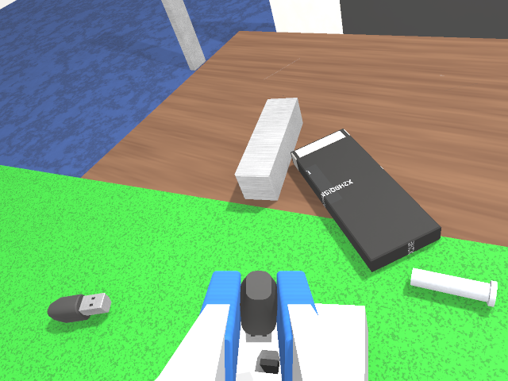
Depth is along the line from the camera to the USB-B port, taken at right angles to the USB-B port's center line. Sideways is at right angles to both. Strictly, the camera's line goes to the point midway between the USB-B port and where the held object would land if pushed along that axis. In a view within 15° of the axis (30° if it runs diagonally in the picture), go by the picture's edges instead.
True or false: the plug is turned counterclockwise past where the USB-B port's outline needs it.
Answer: True

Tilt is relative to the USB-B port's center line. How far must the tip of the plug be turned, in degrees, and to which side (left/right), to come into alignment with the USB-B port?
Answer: 12.0 degrees, right

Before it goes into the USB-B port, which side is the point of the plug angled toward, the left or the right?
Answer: It's angled toward the left.

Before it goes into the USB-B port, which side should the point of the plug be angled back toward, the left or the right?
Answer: It should be angled back toward the right.

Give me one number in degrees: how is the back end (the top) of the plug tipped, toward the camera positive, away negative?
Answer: +8.3°

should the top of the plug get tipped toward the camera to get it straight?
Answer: no

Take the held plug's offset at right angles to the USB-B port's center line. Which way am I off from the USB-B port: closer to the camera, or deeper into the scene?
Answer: Deeper into the scene.

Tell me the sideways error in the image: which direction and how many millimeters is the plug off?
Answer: Right, 2.4 mm

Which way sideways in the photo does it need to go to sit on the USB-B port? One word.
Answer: left

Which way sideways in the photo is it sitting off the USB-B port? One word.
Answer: right
